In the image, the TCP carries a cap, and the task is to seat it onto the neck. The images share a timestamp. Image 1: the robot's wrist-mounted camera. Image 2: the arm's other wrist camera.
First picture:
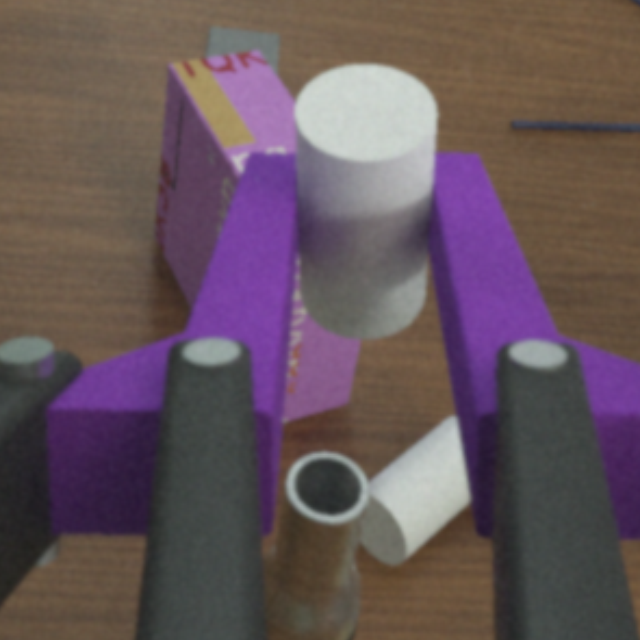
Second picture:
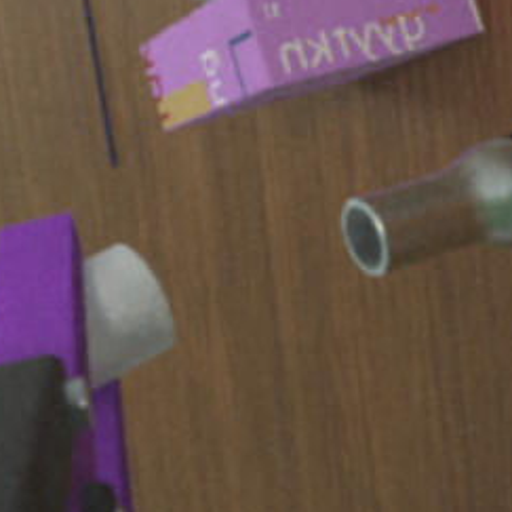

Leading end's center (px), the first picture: (362, 290)
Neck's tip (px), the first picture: (327, 486)
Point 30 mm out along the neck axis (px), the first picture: (358, 333)
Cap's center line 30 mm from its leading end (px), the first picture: (365, 118)
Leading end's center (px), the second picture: (144, 295)
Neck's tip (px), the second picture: (363, 238)
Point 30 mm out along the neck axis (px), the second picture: (182, 295)
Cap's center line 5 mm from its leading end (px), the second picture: (114, 311)
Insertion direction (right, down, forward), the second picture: [0.92, -0.22, 0.31]
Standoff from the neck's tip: 34.4 mm
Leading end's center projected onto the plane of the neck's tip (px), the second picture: (350, 230)
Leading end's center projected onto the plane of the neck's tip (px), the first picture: (327, 466)
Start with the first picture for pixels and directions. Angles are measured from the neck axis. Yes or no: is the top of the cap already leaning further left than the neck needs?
yes
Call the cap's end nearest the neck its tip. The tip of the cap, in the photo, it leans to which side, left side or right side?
right
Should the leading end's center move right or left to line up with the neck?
Right
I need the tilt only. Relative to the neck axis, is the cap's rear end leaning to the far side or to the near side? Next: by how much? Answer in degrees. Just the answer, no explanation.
Near side, 7°
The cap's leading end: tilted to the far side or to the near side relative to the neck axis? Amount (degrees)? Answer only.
Far side, 7°
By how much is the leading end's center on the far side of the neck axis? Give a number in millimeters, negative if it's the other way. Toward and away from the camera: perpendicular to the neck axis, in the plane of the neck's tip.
3.3
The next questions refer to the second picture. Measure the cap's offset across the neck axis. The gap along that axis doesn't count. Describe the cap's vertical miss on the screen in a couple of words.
Too far up
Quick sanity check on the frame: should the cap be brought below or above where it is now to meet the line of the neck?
Below
